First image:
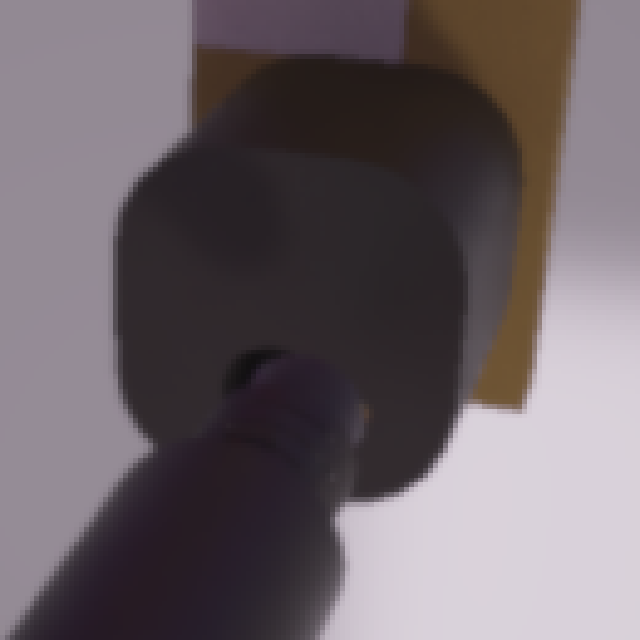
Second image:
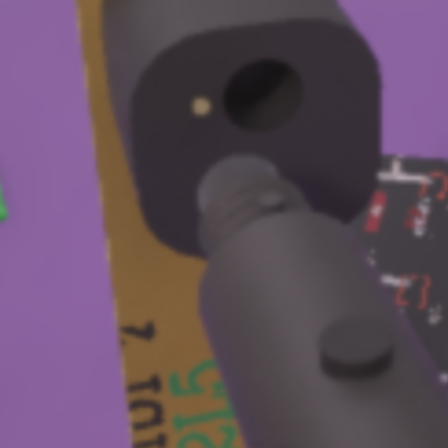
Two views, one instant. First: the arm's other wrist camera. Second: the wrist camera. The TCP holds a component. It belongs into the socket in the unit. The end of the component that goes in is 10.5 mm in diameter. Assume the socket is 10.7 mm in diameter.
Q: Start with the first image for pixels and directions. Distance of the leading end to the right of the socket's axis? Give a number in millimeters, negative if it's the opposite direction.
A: 6.2
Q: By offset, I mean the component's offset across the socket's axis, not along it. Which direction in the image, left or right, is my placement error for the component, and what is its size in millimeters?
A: Right, 6.2 mm
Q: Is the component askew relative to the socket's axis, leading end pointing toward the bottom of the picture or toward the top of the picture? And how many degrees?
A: up, 3°
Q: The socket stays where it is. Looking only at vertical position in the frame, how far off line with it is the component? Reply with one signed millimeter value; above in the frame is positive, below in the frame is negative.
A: +6.1 mm
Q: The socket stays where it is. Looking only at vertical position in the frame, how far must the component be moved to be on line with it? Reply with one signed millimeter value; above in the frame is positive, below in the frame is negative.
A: -6.1 mm
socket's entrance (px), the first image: (274,398)
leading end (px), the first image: (306,407)
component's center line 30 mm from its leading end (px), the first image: (189,607)
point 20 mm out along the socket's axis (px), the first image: (208,500)
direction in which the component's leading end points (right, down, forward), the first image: [0.33, -0.52, 0.79]
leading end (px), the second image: (239,191)
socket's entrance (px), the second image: (263,96)
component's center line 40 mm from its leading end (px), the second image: (333,390)
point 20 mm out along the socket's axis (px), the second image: (303,174)
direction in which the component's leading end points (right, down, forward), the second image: [-0.33, -0.41, 0.85]
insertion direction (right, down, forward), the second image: [-0.32, -0.46, 0.83]
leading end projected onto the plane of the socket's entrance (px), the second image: (219,144)
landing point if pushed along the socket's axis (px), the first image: (341,350)
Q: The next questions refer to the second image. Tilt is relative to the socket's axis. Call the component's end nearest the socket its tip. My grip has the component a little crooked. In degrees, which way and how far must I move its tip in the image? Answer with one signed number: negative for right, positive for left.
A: -2°
